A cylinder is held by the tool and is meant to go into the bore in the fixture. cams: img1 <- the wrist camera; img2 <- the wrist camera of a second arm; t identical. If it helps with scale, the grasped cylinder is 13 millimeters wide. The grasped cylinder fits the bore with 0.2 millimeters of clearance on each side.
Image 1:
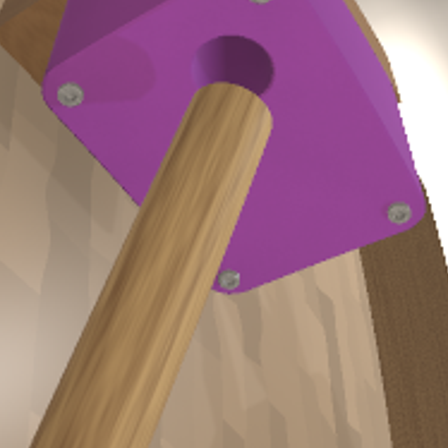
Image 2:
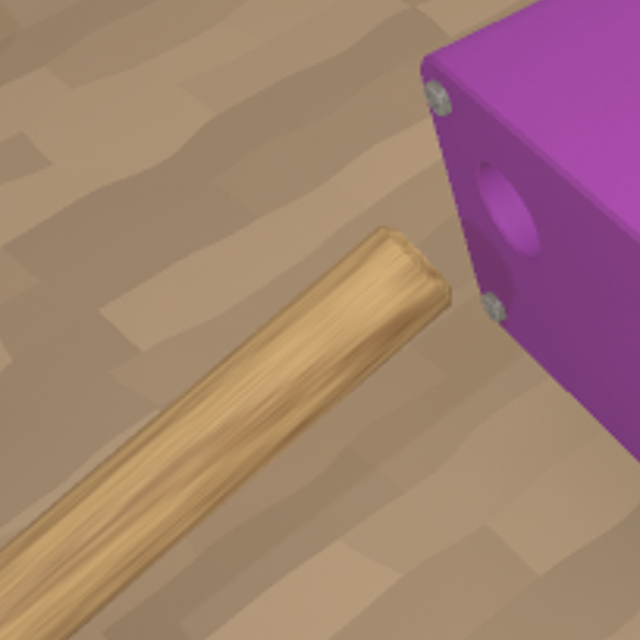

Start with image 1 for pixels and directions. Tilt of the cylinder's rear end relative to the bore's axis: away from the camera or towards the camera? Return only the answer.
Away
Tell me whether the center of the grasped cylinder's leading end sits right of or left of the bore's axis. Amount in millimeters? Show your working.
Tip at [233, 109], bore at [232, 71]
Gap along the axis ≈ 12.3 mm
Pushed straight in, it lands at [232, 71]
Its miss has a component of 0.1 px right
Scale that way ≈ 6.05 px/mm
Offset = 0.1 / 6.05 = 0.0 mm
Answer: 0.0 mm
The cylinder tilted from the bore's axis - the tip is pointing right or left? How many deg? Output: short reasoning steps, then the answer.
Tip at [233, 109]
50 mm back along its center line: [124, 366]
If it were straight, that would be at [235, 343]
The difference has a component of 114.5 px left
At about 8.39 px/mm, that's 114.5 / 8.39 = 13.6 mm
Its rear end leans asin(13.6 / 50) = 16° that way, so its tip points right
Answer: Right, 16 degrees
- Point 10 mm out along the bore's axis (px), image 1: [233, 102]
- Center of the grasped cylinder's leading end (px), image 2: [424, 257]
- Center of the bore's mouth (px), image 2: [508, 212]
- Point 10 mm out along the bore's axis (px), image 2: [440, 249]
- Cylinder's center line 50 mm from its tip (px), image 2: [103, 534]
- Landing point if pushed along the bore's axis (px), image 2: [508, 212]
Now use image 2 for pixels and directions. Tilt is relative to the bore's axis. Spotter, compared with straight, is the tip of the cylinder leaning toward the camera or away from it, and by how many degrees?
Toward the camera, 13°
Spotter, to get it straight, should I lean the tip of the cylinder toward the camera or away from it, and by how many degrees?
Away from the camera, 13°
